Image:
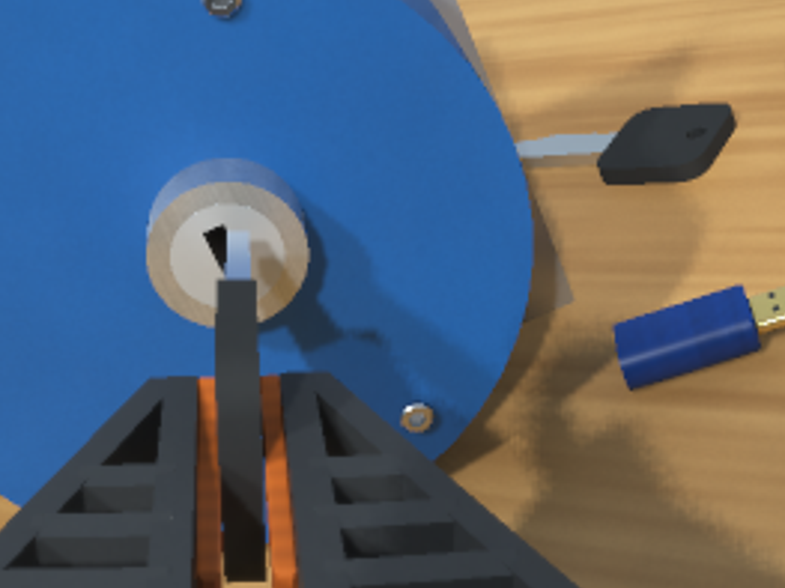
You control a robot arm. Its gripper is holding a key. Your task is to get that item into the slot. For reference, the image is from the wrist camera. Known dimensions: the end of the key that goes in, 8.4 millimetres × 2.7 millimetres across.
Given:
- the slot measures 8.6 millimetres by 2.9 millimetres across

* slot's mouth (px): x=227, y=256
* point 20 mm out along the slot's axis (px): x=230, y=333
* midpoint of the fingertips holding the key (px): x=239, y=395
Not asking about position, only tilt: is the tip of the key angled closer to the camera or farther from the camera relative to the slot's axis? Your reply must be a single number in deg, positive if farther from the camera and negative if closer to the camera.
4
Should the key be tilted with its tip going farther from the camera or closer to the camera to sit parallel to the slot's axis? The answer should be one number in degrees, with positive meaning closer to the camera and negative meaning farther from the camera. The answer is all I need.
4
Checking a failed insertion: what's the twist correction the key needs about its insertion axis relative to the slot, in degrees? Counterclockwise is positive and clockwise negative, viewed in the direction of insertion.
22°
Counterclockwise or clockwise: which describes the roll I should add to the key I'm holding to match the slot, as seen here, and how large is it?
Counterclockwise, 22°.
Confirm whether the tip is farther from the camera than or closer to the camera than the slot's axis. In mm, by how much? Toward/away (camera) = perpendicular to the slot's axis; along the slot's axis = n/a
closer, 1.8 mm
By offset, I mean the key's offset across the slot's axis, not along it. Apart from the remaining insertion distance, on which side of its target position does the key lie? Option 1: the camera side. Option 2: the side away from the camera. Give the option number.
1
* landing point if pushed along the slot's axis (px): x=238, y=243
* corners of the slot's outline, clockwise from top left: x=202, y=232, x=223, y=223, x=252, y=280, x=231, y=289
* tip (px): x=238, y=255
